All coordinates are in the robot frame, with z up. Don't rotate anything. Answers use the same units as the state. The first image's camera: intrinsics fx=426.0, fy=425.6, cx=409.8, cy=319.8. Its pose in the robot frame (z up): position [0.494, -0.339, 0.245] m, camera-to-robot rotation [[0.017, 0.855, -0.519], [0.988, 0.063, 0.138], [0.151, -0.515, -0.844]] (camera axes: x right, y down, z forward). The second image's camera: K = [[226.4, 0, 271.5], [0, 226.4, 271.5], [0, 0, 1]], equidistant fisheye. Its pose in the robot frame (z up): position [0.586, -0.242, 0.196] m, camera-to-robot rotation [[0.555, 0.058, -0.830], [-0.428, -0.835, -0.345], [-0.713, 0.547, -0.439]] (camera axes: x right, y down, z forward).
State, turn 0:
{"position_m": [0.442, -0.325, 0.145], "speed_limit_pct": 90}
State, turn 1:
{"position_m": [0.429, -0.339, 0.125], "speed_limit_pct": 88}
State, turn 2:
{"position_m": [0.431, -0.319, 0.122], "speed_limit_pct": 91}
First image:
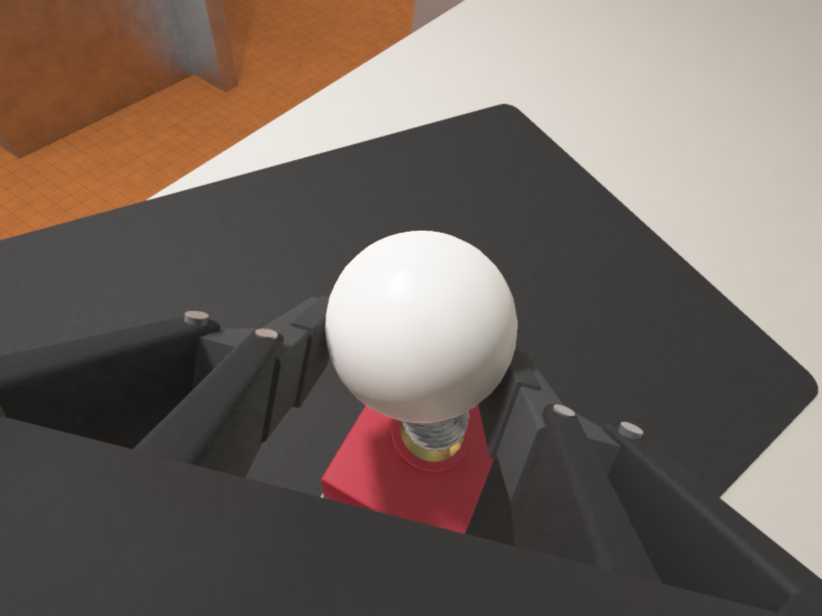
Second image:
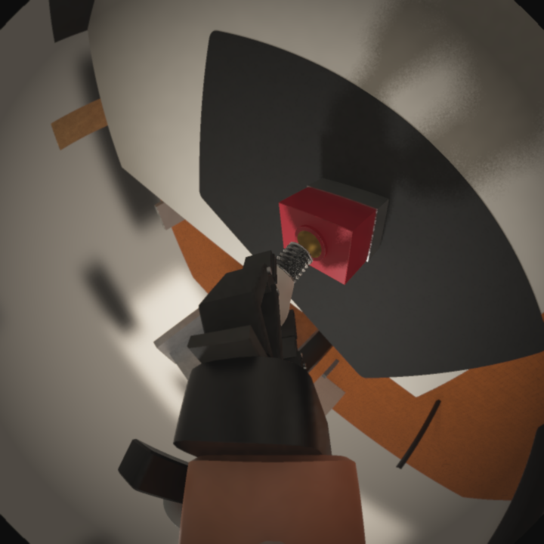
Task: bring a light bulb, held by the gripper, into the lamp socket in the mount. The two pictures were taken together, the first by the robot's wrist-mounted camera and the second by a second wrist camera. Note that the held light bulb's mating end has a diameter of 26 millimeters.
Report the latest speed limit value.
91%

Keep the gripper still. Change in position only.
[0.000, 0.000, 0.000]

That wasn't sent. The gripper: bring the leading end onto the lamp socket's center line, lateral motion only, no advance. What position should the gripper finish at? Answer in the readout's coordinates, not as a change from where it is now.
[0.430, -0.318, 0.122]

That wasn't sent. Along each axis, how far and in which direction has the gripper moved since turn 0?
[-0.011, 0.006, -0.023]

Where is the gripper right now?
[0.431, -0.319, 0.122]
